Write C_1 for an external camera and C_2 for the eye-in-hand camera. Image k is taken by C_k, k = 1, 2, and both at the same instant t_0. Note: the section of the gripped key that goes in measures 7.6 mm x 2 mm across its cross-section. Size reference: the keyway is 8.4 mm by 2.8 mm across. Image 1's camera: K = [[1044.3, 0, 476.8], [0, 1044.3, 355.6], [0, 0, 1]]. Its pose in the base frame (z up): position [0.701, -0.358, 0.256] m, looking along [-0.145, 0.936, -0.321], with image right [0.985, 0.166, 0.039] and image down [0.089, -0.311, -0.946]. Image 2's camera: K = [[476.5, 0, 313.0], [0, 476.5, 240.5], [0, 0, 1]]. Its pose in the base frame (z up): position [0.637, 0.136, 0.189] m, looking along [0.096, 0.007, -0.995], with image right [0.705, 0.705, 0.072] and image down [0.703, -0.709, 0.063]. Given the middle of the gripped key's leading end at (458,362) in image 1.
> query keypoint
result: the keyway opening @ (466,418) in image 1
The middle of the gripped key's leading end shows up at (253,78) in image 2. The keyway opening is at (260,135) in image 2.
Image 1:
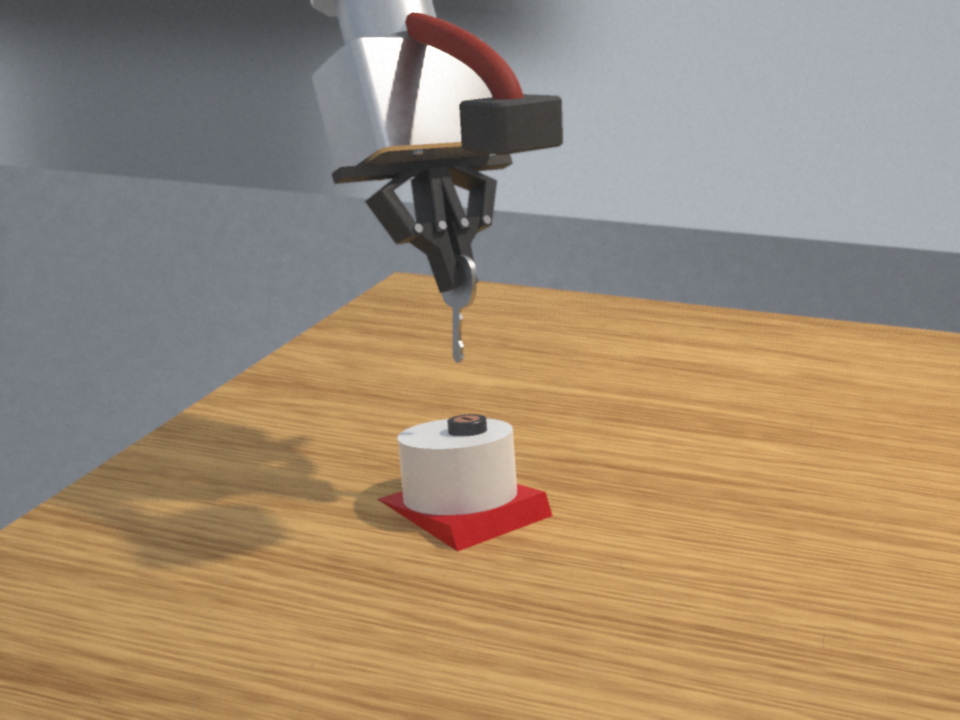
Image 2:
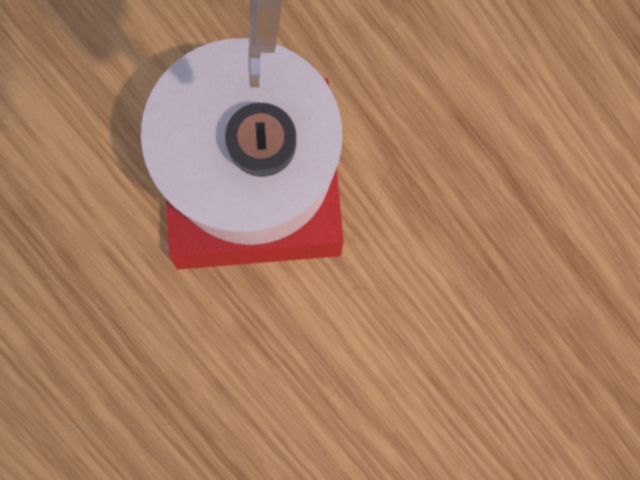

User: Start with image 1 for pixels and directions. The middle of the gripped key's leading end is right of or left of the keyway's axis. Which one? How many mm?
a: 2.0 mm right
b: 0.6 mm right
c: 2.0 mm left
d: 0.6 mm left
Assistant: c

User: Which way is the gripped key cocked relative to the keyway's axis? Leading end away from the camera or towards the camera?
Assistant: towards
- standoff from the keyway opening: 30.0 mm
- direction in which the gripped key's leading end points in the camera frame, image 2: [-0.15, 0.12, 0.98]
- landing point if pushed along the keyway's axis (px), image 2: (260,125)
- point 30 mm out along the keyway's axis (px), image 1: (462,363)
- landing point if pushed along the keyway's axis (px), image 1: (462,417)

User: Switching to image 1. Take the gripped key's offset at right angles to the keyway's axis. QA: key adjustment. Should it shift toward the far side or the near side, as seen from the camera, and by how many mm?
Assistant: Near side, 2.7 mm

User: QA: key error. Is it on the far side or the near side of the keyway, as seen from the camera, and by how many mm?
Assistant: Far side, 2.7 mm

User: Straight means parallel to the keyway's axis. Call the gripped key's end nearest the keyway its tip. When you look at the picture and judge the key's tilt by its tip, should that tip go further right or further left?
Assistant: The tip should go further right.

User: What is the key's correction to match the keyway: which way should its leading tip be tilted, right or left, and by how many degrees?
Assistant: Right, 4 degrees
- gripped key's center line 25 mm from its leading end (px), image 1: (458,315)
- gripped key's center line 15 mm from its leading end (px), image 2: (255,43)
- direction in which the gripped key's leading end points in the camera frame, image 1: [0.00, 0.99, 0.13]

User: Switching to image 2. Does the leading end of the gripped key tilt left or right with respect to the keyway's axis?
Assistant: left

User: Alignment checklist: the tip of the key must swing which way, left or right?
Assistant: right
